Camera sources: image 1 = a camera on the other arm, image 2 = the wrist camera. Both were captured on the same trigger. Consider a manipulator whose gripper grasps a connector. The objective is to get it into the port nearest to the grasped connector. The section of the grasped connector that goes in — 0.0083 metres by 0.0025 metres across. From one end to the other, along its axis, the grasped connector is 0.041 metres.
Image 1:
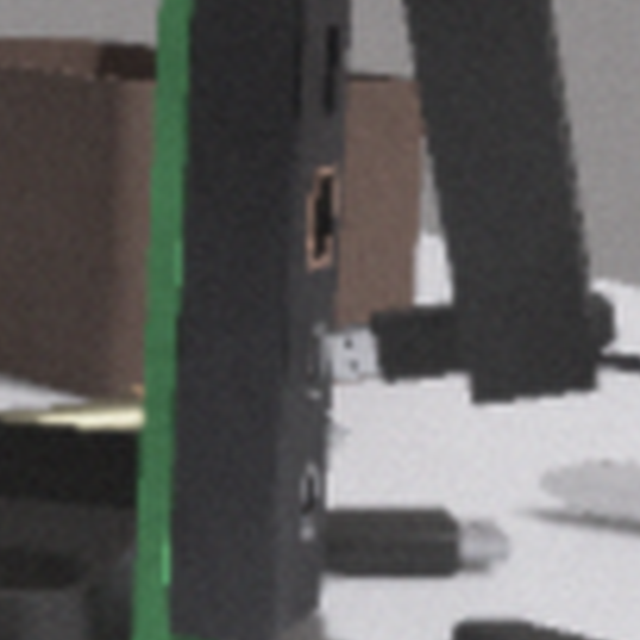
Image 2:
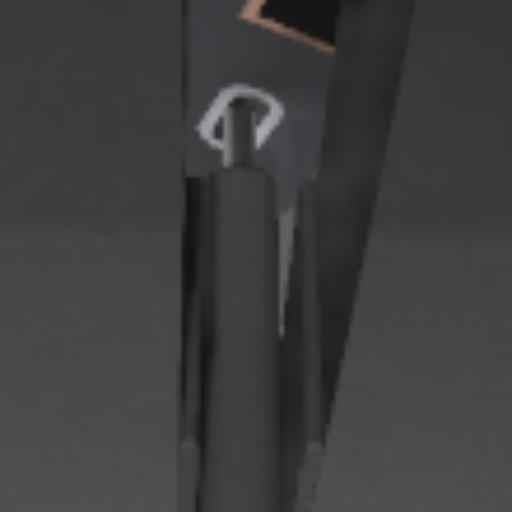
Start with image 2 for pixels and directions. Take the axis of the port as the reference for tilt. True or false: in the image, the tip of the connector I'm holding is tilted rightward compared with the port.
False

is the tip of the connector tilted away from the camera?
yes

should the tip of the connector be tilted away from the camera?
no

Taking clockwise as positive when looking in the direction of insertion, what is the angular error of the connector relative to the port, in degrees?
-17°

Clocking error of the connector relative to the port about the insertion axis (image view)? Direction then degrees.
CCW 17 deg

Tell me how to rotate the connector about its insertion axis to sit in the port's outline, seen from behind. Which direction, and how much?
Clockwise, 17 degrees
